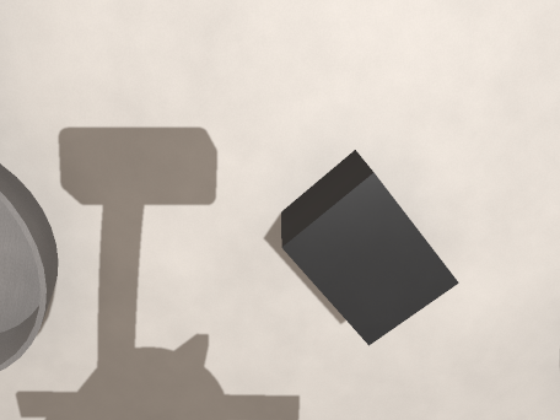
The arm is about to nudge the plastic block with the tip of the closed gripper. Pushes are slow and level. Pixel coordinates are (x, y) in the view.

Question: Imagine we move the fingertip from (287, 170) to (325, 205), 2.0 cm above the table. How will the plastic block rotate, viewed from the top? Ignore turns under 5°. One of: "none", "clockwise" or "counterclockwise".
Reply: none
